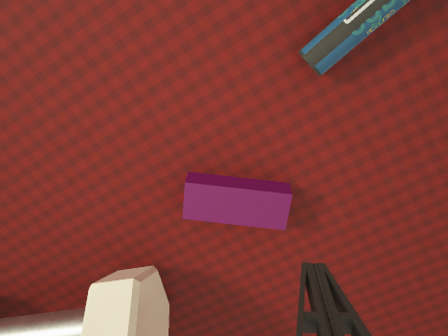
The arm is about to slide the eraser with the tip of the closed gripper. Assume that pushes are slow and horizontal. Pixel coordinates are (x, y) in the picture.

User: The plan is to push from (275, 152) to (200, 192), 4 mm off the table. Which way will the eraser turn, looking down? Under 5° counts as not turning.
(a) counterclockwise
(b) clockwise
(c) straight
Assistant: a
